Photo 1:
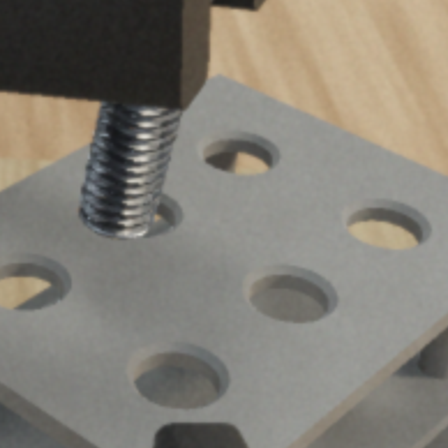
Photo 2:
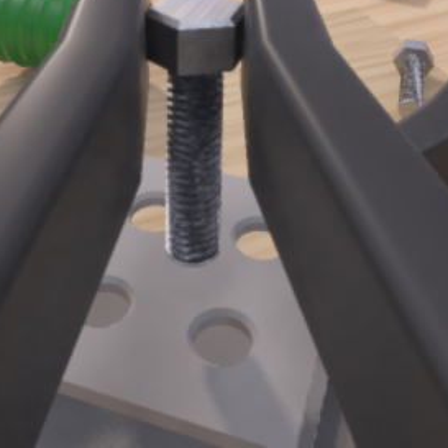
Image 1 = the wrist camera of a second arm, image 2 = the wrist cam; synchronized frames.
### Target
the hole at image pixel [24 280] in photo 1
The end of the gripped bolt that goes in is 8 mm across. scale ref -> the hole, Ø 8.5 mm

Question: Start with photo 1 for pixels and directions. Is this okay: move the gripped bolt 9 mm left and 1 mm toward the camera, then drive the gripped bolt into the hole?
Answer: Not yet. Tilt the gripped bolt's upper end 6° left and 3° away from the camera, pivoting on its lower end. Then make that move, and push it straight in.
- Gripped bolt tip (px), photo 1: [114, 217]
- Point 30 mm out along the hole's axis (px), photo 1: [36, 9]
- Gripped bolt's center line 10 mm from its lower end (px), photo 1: [134, 133]
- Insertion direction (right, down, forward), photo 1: [-0.03, 0.74, 0.68]
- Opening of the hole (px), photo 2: [222, 335]
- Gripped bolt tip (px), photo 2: [193, 250]
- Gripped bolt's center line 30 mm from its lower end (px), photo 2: [195, 59]
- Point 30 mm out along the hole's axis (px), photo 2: [227, 158]
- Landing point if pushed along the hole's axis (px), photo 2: [192, 292]
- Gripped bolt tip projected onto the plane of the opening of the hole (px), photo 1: [108, 279]
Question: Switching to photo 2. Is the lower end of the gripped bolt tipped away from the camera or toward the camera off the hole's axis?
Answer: Toward
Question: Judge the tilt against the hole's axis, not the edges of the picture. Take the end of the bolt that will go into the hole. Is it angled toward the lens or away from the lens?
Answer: Toward the lens
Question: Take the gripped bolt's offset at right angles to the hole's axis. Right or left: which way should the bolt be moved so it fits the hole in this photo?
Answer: right
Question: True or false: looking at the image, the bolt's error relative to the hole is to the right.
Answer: False
